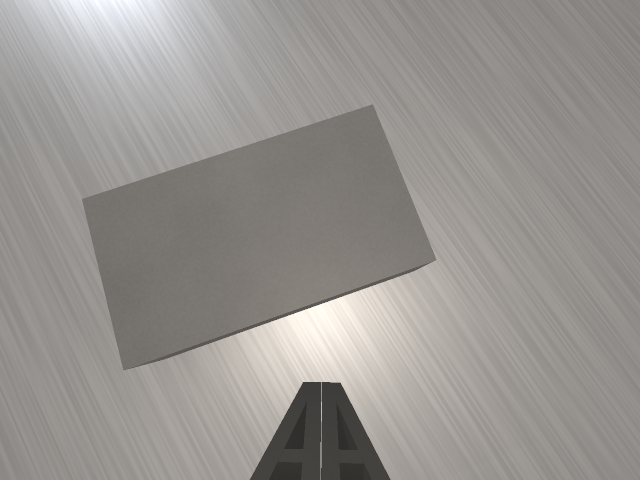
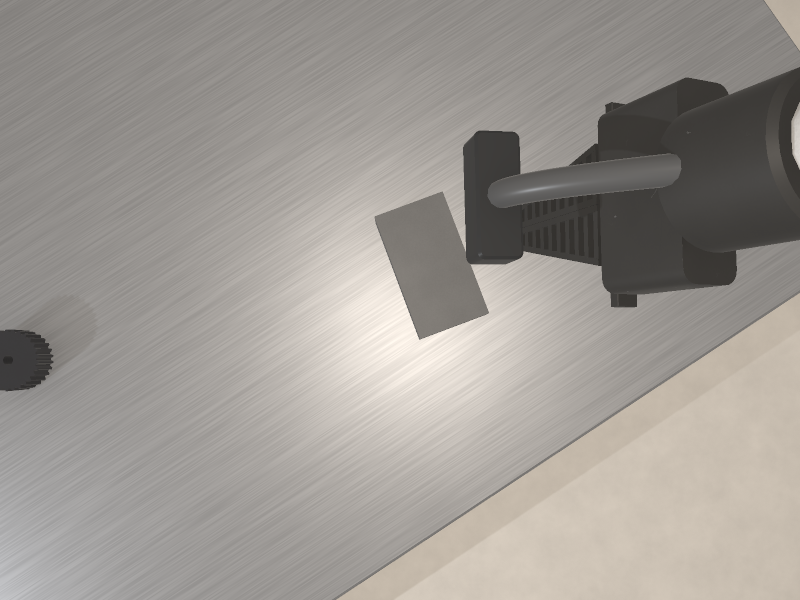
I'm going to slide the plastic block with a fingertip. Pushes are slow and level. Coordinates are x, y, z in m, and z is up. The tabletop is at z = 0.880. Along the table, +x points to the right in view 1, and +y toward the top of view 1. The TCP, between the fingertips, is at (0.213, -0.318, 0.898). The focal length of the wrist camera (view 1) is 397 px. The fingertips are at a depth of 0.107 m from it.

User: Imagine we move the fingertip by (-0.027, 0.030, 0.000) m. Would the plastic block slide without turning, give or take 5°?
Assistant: No.
